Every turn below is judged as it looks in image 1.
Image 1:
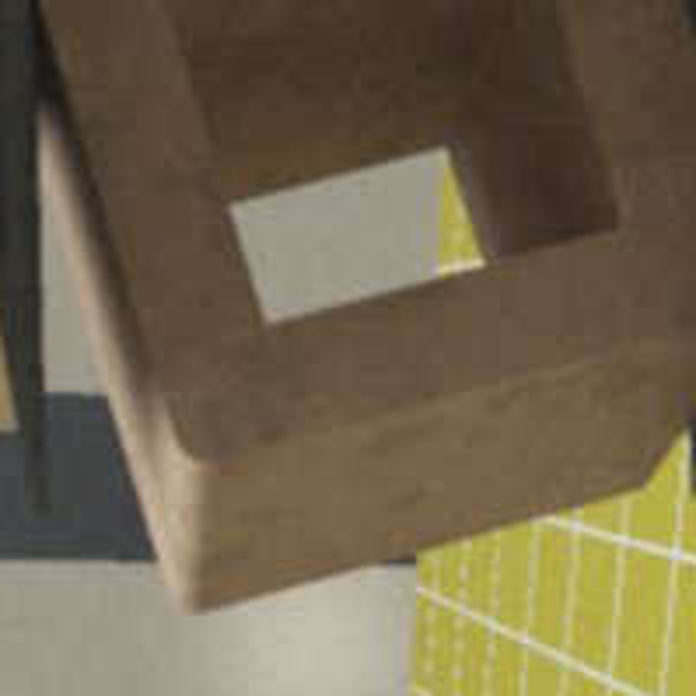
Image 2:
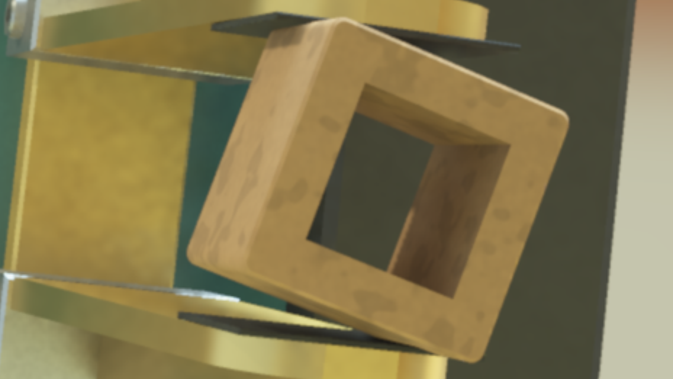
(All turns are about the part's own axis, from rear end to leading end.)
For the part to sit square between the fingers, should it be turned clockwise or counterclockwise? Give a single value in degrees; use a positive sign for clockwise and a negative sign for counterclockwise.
15

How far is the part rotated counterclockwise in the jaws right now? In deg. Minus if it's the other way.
15
